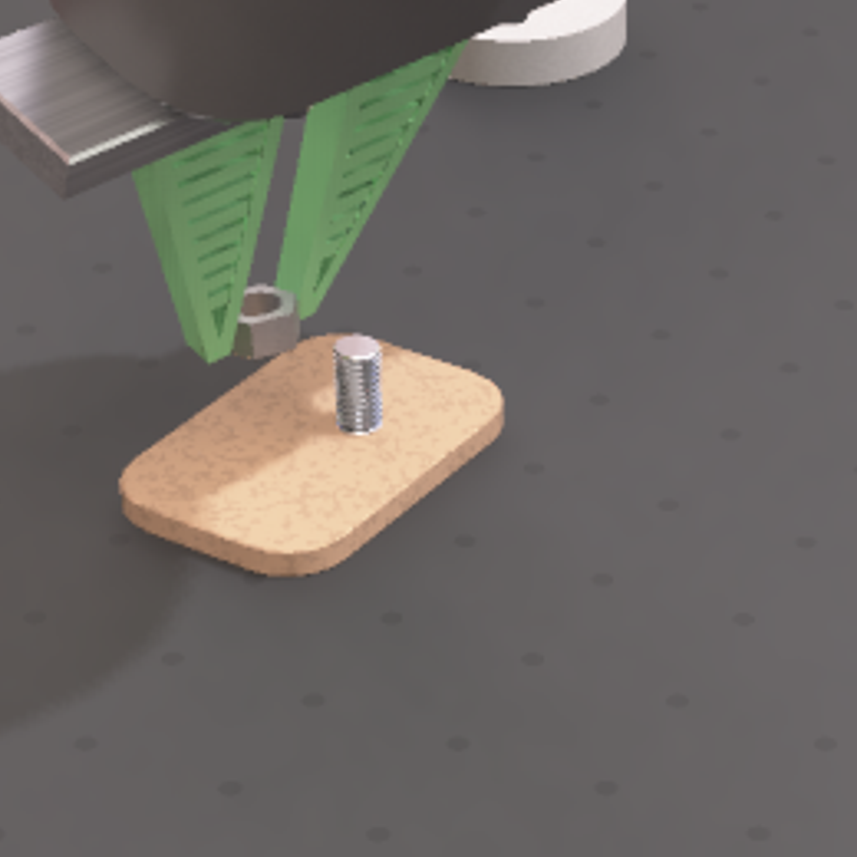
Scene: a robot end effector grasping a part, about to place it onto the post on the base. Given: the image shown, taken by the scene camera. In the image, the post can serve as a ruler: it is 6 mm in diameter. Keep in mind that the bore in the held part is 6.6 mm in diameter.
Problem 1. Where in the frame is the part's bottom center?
[259, 341]
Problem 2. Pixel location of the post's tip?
[356, 346]
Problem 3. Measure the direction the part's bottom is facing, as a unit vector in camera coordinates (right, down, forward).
[0.02, 0.84, 0.54]
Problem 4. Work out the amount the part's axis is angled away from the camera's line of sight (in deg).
64°
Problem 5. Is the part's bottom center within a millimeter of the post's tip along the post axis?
yes
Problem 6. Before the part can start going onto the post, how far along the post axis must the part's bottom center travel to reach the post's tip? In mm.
1 mm
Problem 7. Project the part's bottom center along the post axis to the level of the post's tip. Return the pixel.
[260, 345]
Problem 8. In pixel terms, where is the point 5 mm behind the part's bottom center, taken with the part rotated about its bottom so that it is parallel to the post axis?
[257, 306]
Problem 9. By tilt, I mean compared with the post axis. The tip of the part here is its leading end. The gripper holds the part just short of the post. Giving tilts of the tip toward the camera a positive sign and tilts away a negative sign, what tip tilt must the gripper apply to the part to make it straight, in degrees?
-4°
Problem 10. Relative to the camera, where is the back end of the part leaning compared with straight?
Away from the camera
